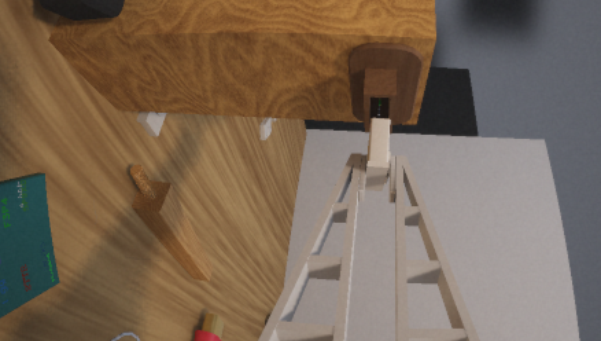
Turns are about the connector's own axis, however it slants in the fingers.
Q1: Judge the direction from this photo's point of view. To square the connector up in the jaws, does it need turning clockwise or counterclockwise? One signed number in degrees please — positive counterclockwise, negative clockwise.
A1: 3.0

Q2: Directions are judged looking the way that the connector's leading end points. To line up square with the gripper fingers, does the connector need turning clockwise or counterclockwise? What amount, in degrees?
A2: 3.0° counterclockwise

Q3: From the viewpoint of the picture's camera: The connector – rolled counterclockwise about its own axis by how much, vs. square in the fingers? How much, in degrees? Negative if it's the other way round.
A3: -3.0
